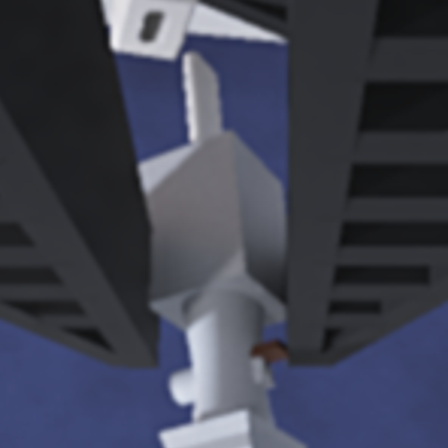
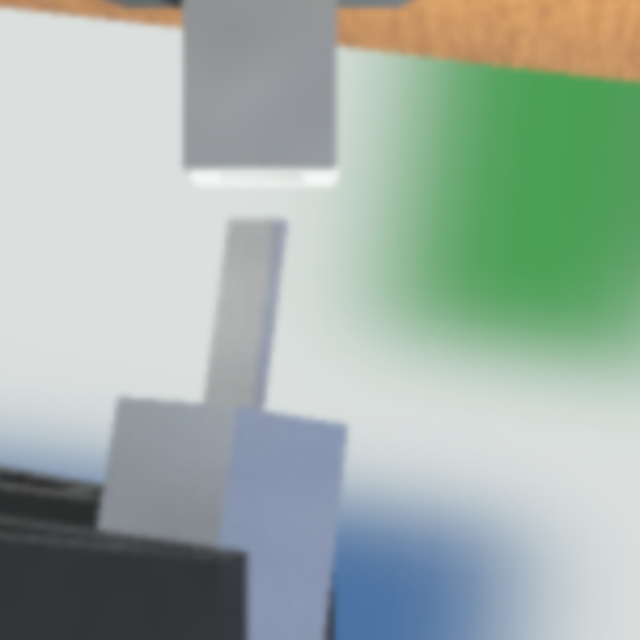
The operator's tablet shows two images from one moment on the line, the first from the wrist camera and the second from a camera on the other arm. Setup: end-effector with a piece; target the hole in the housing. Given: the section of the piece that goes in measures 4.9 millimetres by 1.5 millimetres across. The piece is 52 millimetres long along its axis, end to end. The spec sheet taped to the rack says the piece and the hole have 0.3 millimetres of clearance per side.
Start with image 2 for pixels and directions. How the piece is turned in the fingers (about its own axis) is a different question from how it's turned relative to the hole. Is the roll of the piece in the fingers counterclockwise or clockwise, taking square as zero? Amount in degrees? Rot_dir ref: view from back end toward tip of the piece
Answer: 25 degrees counterclockwise
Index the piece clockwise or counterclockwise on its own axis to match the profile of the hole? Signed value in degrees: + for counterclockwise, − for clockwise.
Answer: -41
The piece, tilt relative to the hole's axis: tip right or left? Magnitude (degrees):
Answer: 7 degrees right
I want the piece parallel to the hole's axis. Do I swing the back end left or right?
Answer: Right
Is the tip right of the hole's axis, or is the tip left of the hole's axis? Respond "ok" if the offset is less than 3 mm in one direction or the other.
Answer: ok
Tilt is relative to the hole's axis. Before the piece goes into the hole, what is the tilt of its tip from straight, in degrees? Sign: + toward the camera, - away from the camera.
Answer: -4°
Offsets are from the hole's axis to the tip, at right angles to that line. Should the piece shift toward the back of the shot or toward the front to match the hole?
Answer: Toward the back
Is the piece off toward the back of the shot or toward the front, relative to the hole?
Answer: Toward the front
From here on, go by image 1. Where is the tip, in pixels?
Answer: (200, 66)
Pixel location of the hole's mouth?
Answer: (153, 28)
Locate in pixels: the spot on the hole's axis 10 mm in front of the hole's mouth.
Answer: (151, 124)
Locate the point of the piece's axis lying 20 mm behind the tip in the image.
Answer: (218, 252)
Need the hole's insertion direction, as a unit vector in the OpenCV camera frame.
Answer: [0.00, -0.98, 0.21]
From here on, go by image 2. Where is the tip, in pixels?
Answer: (257, 219)
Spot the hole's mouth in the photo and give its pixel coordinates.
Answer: (261, 178)
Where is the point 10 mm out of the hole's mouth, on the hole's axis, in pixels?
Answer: (260, 330)
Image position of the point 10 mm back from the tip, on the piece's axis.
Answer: (237, 378)
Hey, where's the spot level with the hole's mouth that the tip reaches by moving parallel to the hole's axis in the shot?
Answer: (258, 169)
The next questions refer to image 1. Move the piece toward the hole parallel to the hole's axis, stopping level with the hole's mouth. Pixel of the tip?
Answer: (200, 36)
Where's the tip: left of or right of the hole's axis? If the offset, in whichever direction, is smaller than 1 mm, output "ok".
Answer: Right
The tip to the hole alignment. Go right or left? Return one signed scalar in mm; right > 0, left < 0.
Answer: -4.6
